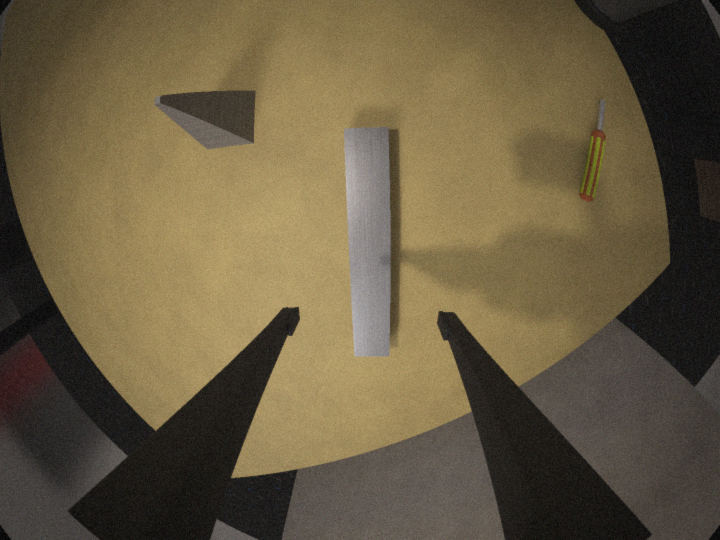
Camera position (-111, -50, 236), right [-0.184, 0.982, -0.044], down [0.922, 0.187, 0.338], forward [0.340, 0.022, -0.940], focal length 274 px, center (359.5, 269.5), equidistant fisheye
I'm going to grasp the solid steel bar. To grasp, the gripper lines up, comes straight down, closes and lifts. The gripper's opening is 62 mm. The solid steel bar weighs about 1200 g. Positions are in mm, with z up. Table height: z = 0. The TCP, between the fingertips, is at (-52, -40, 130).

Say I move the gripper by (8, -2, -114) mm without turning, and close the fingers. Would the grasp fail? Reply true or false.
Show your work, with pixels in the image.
Open fingertips: (329, 255) and (403, 257)
Their height above the table: 16 mm
Way in: clear.
The fingers overlap it by 7 mm from their tips.
Width at the pads: 33 mm
Once gripped, the pads press on it head-on.
Weight: about 1200 g
Center of mass: (370, 251), 3 mm horizontally from the middle of where it's gripped
The pads can hold that.
Answer: false

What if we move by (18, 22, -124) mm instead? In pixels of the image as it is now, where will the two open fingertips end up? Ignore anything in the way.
(356, 268) and (425, 269)

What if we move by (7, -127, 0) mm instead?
(111, 272) and (179, 276)

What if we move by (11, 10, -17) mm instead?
(323, 318) and (441, 321)

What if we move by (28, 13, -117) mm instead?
(343, 279) and (413, 280)
